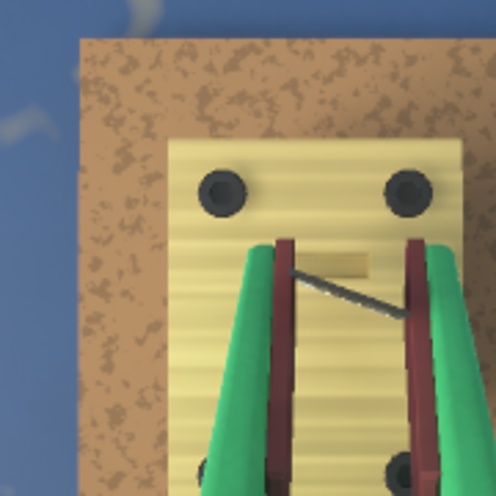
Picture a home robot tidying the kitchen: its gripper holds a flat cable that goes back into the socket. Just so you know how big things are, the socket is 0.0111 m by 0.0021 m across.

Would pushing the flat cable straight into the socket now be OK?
Not yet. Turn the flat cable 20.1° anticlockwise, as seen from its back end. Shift the flat cable 3.9 mm to the left and 3.1 mm toward the top of the picture. Then slide it straight in.
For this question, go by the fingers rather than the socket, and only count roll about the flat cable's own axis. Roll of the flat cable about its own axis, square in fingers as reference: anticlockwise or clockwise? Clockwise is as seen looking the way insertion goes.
clockwise
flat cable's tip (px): (351, 297)
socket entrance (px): (312, 265)
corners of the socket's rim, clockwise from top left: (257, 255), (367, 255), (367, 276), (257, 276)
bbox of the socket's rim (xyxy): [257, 255, 367, 276]
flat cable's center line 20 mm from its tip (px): (350, 294)
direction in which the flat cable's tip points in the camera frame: [0.02, 0.05, 1.00]
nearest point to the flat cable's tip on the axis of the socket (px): (311, 265)
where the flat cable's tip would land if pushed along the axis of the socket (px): (351, 296)
